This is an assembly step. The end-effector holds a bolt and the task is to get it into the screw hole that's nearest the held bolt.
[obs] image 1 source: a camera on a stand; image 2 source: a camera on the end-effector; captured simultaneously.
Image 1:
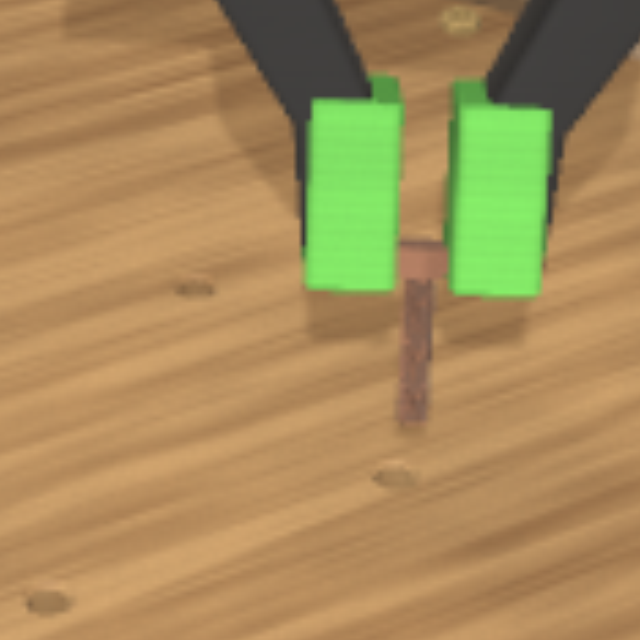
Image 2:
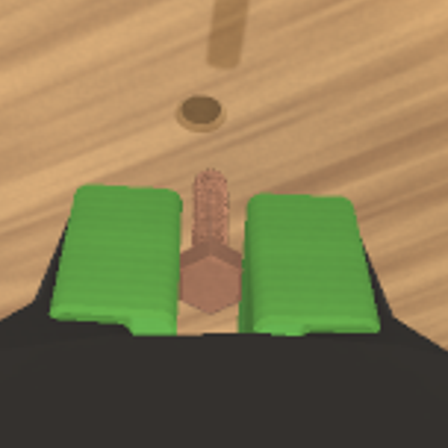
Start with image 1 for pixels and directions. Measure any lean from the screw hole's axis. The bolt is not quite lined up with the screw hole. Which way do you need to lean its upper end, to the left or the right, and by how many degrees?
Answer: To the right, 2°
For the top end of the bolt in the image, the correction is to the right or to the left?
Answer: right
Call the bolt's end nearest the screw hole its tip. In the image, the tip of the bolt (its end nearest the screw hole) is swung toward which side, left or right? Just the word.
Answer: right
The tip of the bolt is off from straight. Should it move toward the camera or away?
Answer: away
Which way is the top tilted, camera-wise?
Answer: Away from the camera.
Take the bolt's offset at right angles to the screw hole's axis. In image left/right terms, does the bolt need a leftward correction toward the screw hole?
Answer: Yes
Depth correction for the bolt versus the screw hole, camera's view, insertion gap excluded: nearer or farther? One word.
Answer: farther
